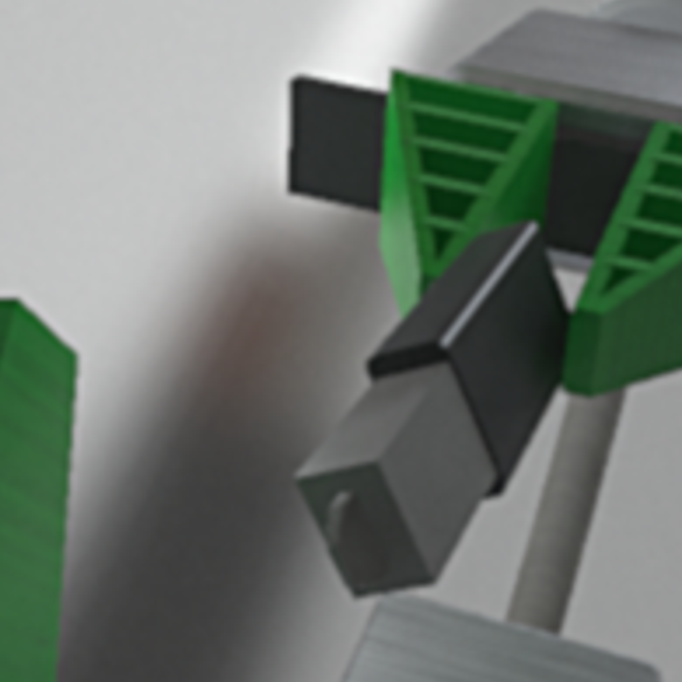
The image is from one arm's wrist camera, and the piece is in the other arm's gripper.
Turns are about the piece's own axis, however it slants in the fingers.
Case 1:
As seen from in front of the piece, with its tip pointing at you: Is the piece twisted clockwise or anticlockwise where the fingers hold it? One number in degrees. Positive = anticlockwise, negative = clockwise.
28
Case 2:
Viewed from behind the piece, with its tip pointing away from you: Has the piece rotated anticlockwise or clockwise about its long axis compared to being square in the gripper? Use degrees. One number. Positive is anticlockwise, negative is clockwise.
-28
